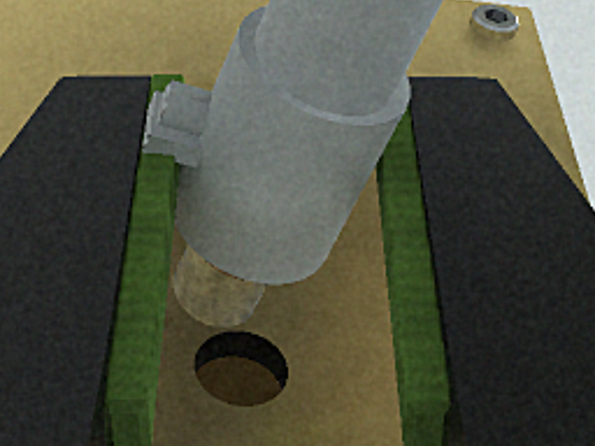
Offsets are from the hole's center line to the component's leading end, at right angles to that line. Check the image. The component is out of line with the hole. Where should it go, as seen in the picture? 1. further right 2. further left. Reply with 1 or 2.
1

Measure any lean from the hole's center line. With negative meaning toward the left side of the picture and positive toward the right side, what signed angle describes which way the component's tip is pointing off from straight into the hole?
-12°

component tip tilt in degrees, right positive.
-12

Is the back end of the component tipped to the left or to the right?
right

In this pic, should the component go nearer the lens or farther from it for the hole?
Farther

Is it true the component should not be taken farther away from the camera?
No
